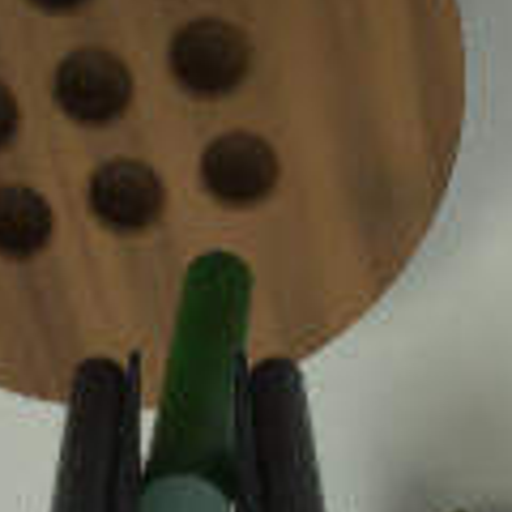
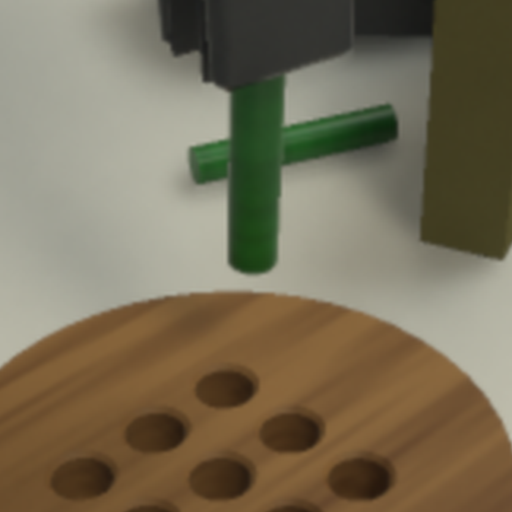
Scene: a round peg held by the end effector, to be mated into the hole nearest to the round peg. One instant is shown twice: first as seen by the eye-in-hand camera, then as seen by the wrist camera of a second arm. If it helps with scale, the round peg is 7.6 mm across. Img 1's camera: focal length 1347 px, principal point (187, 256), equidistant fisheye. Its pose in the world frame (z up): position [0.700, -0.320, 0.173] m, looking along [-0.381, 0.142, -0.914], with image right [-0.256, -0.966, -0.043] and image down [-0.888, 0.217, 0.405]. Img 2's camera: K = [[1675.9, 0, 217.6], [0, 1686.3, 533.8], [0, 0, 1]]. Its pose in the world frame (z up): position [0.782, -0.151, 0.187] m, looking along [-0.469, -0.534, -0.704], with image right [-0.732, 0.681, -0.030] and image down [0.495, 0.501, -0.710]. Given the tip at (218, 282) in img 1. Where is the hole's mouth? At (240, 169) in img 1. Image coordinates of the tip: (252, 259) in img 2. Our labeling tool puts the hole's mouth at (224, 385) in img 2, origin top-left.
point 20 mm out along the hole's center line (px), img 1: (239, 232)
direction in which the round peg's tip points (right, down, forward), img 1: [0.09, -0.42, 0.90]
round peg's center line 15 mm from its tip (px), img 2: (254, 173)
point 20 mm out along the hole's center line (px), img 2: (220, 282)
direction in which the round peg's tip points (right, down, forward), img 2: [-0.01, 0.69, 0.72]
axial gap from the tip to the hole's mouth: 24 mm
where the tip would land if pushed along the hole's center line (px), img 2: (254, 384)
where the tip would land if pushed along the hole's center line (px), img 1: (222, 201)

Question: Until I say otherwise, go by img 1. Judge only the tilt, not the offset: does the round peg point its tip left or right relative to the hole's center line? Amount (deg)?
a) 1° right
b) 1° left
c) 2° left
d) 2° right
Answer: d

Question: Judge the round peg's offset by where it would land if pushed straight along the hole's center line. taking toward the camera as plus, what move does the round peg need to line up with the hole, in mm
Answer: +4 mm

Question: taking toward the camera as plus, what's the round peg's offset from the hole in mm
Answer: -4 mm

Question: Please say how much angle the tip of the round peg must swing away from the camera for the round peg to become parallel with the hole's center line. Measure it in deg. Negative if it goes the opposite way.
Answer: 1
